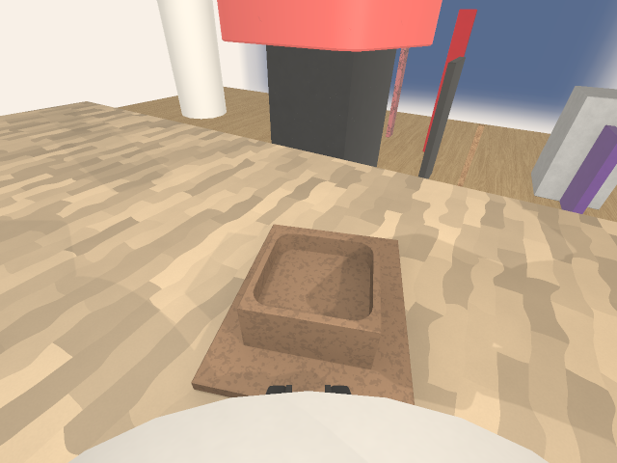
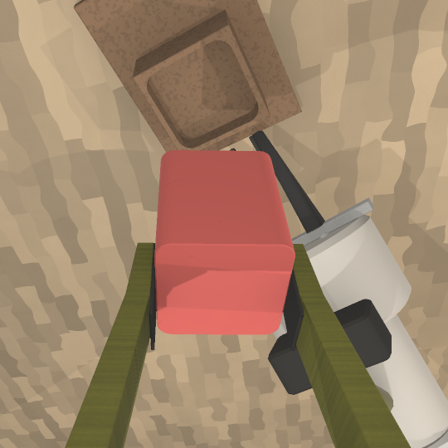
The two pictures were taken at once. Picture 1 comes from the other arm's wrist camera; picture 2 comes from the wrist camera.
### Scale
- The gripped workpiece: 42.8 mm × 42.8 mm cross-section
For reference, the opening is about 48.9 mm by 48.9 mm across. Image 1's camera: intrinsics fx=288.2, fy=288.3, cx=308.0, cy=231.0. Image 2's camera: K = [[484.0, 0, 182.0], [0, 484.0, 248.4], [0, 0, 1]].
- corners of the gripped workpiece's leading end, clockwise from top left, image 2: (160, 149), (272, 150), (259, 236), (162, 235)
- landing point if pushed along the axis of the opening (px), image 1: (317, 274)
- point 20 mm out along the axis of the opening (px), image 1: (320, 234)
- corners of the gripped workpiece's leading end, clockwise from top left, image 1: (213, 40), (316, 38), (437, 45), (353, 52)
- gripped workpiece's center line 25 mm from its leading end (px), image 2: (216, 235)
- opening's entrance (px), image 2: (203, 98)
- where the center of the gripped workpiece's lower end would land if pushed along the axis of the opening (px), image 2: (206, 103)
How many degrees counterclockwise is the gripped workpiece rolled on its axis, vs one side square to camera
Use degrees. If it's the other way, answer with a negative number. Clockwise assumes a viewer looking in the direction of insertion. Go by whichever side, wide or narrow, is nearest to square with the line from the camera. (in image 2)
-6.8
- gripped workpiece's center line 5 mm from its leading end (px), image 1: (330, 20)
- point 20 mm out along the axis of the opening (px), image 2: (204, 115)
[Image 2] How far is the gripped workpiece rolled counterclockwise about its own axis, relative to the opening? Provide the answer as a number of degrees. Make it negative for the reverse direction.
-29.1
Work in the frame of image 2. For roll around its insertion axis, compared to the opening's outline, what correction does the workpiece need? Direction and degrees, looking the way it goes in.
Counterclockwise 29.1°
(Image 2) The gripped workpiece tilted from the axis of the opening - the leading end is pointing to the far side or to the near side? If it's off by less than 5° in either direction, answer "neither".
neither
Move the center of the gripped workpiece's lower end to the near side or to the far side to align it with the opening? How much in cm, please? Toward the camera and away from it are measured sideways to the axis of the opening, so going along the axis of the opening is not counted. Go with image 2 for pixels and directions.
near side, 0.31 cm
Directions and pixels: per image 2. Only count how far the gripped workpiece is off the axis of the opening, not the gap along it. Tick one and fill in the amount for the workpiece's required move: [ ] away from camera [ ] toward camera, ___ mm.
Toward camera, 3.1 mm
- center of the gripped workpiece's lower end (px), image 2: (213, 196)
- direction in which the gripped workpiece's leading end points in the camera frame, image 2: [0.00, -0.67, 0.75]
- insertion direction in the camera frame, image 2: [0.00, -0.67, 0.75]
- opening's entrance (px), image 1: (318, 269)
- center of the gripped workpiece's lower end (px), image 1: (329, 43)
